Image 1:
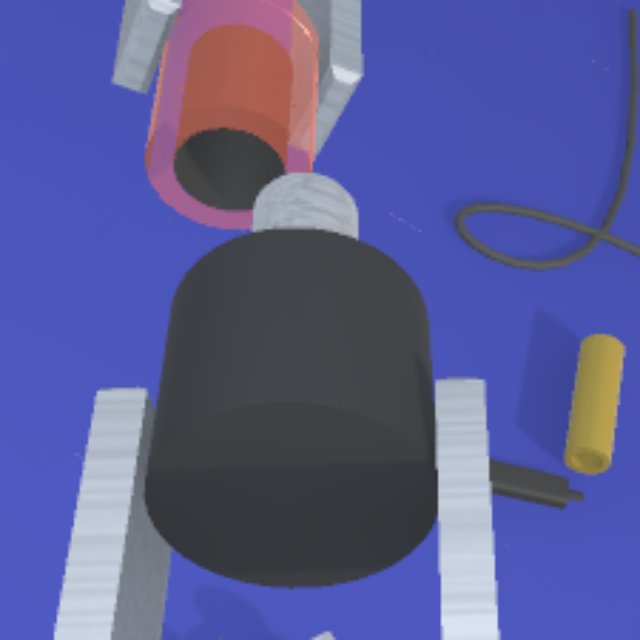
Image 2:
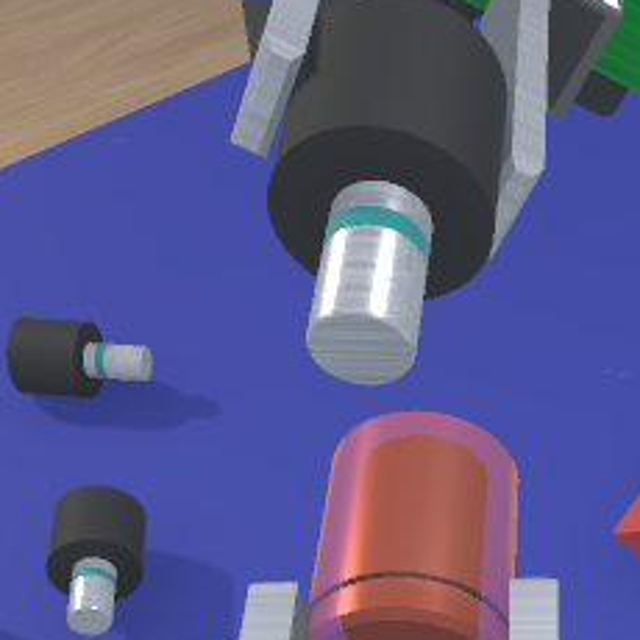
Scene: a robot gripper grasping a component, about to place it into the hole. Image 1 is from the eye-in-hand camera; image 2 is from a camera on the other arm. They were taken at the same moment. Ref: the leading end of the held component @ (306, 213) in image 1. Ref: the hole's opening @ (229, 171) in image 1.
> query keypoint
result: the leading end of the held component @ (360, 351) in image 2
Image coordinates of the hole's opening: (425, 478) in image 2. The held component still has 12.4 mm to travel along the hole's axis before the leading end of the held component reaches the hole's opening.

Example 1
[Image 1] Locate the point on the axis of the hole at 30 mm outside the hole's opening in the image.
(210, 344)

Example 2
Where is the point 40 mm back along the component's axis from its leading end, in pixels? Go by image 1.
(296, 450)

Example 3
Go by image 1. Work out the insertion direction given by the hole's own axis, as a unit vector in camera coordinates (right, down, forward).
[-0.04, -0.82, 0.57]

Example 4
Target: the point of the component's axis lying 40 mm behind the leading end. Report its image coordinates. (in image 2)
(397, 124)

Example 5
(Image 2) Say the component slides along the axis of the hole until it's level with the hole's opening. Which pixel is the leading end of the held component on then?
(348, 425)

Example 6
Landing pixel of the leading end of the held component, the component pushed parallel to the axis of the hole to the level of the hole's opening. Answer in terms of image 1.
(309, 146)

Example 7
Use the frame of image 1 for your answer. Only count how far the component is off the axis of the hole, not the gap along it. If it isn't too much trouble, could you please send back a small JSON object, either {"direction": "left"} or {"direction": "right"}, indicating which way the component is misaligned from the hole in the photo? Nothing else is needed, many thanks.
{"direction": "right"}

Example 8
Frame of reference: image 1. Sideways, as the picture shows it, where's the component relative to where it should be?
Too far right

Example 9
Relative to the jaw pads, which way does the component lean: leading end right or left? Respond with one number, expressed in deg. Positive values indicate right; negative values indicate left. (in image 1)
-2

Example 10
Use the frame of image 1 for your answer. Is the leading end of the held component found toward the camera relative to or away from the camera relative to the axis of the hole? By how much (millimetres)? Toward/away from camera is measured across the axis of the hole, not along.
Toward, 6 mm

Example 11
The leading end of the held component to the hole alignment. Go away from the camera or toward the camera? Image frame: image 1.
Away

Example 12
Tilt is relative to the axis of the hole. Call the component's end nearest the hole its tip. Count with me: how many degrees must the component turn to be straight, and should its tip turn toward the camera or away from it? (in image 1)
7 degrees, toward the camera.

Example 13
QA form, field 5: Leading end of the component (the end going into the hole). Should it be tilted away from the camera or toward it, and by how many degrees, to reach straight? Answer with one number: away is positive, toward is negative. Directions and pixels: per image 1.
-7°

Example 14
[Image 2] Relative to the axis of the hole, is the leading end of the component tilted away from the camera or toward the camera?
Away

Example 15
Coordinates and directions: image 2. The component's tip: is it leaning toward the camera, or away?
away

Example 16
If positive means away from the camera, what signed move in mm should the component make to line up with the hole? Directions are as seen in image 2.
+7 mm

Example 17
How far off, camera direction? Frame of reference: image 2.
7 mm too close to the camera.
